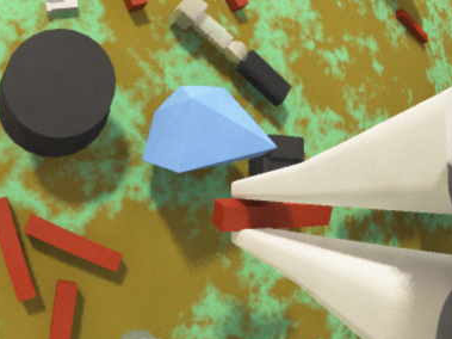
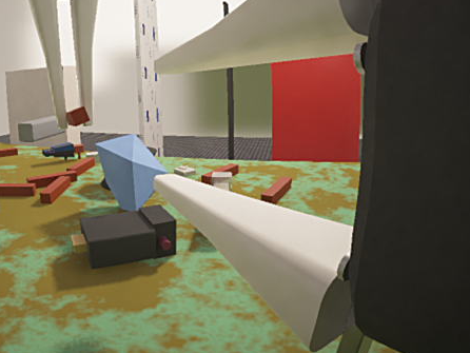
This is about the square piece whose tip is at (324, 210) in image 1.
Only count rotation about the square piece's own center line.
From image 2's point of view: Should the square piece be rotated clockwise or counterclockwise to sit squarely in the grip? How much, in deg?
clockwise, 17°
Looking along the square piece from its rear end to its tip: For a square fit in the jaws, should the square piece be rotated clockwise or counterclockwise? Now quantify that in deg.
counterclockwise, 17°
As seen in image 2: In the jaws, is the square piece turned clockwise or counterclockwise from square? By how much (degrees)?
counterclockwise, 17°
